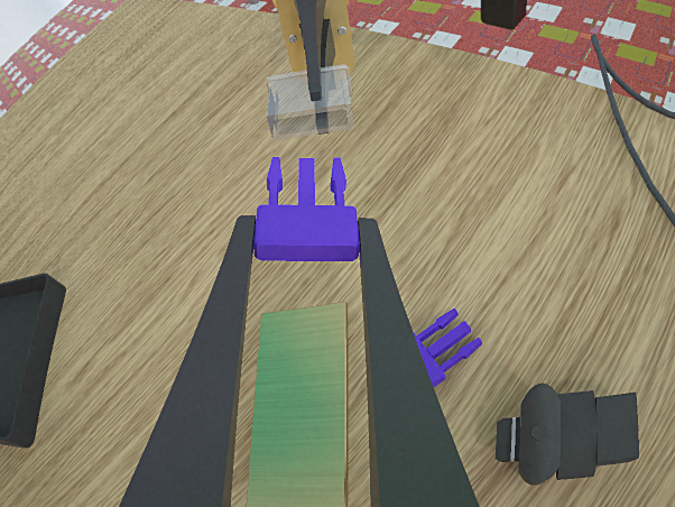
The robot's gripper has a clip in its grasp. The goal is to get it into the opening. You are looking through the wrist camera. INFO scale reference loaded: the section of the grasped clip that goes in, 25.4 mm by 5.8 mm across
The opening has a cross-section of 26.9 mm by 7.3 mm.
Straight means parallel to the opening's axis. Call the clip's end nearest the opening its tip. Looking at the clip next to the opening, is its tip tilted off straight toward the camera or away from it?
Its tip is tilted off away from the camera.

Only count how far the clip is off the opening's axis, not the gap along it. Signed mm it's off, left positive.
2 mm

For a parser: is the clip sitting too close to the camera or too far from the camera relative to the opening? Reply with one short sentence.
It is too far from the camera.

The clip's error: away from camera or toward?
Away from the camera.

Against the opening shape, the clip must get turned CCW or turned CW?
CCW

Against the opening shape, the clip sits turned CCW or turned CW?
CW
